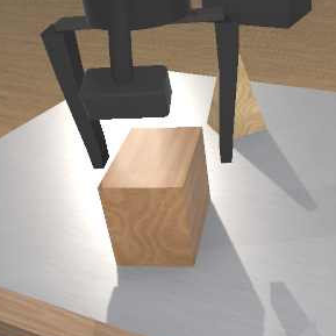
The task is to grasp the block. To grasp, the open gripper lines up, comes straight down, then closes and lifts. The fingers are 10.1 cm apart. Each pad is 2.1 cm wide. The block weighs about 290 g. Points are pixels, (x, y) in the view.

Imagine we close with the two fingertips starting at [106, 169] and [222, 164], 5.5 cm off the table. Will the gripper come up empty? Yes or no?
No
